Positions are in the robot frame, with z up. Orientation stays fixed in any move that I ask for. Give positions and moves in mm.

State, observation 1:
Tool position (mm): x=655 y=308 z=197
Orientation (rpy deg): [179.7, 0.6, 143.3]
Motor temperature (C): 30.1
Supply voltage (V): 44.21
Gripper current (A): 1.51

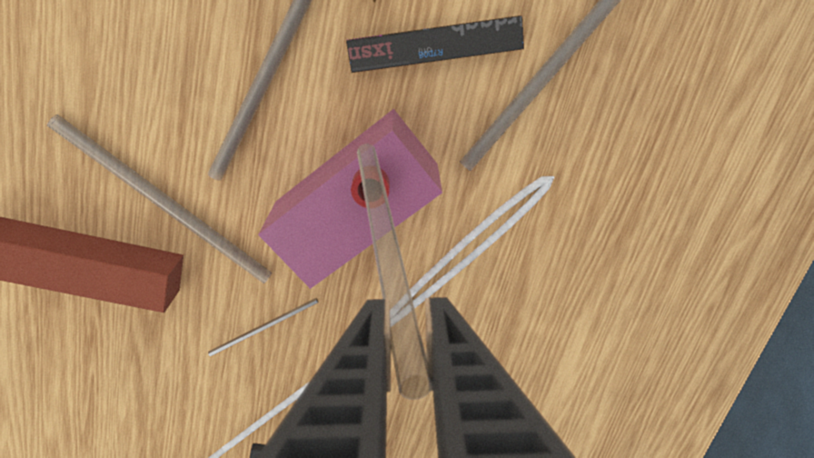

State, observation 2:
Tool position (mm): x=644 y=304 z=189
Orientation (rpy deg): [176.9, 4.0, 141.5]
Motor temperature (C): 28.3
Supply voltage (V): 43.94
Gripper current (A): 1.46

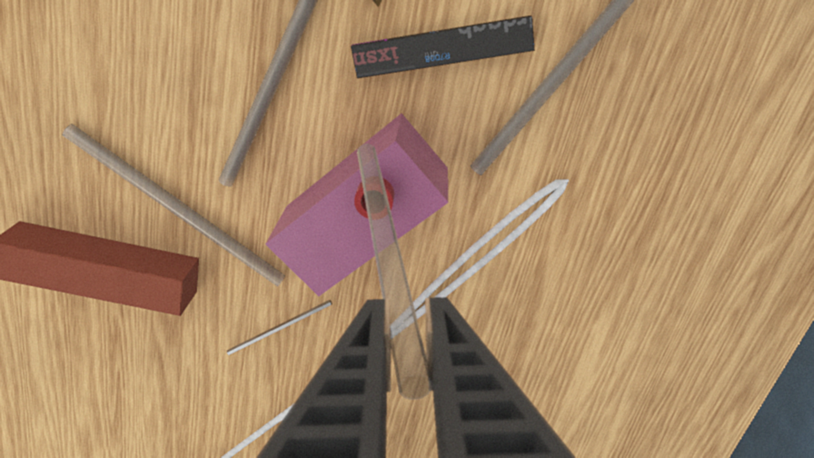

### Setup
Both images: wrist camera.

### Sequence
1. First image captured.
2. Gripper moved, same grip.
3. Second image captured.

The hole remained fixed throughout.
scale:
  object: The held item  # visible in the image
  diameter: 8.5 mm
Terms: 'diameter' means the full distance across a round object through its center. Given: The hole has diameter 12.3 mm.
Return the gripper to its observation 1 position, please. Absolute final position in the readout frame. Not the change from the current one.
x=655 y=308 z=197
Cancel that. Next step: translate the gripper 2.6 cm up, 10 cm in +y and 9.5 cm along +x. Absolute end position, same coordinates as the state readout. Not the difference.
x=739 y=404 z=215
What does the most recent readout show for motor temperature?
28.3 C
